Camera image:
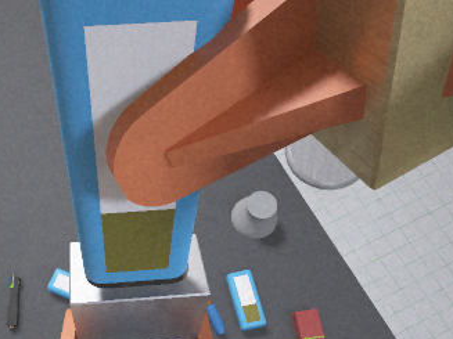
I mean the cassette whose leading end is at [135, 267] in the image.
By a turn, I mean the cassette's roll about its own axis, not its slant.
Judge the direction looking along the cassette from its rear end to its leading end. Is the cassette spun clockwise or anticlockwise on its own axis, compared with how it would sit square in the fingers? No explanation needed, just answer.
Clockwise
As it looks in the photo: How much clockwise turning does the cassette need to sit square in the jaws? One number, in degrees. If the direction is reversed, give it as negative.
-14
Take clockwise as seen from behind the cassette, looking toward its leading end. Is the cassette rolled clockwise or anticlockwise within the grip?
Clockwise
